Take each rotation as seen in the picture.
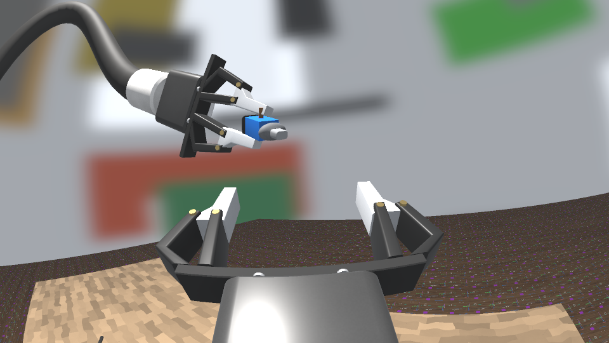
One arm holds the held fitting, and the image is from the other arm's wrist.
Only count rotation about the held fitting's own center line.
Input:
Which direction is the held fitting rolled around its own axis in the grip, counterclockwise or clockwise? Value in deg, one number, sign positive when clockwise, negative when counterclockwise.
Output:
-21

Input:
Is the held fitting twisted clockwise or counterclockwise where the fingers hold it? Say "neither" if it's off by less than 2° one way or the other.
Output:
Counterclockwise
